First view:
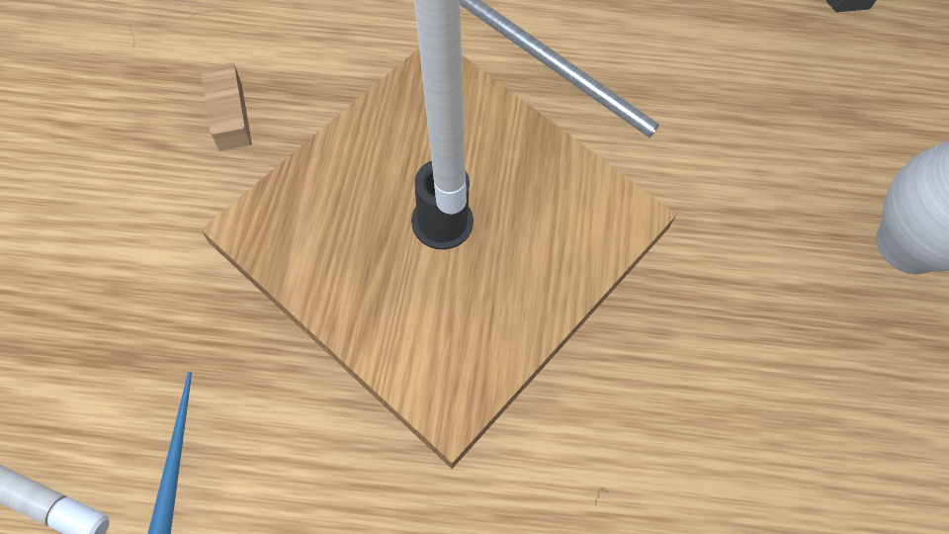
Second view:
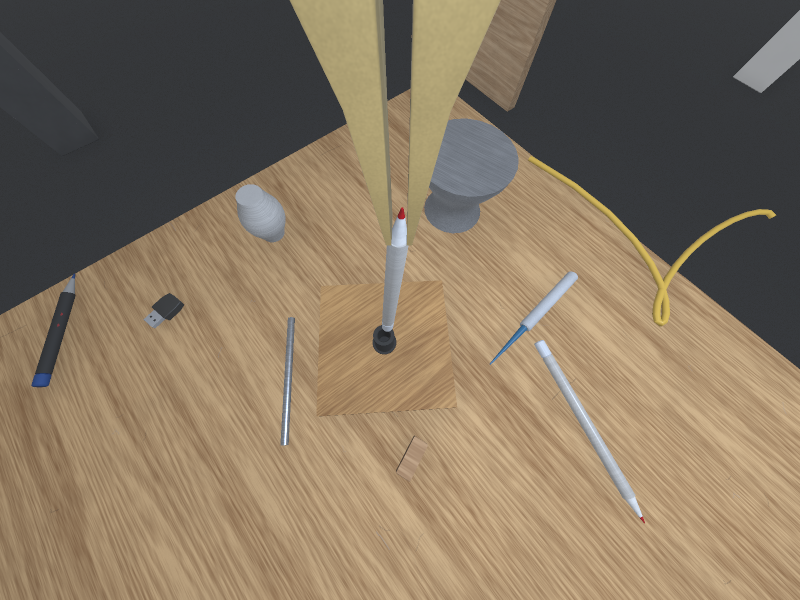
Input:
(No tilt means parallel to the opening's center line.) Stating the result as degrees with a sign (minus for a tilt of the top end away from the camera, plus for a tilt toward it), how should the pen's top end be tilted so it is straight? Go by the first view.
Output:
-2°

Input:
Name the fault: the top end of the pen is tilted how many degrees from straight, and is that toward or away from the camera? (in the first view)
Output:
2 degrees toward the camera

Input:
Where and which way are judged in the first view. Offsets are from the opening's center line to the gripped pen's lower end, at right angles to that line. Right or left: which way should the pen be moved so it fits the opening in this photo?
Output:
left

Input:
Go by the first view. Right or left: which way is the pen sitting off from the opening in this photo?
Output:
right

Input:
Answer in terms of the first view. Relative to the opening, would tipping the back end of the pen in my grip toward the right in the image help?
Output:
Yes

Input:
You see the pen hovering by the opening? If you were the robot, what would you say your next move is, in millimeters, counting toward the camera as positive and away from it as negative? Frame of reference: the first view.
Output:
-7.2 mm

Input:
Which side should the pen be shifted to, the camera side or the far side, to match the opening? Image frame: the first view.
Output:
The far side, 7.2 mm.

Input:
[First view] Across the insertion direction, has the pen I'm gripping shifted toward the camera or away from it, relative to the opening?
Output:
It has shifted toward the camera.
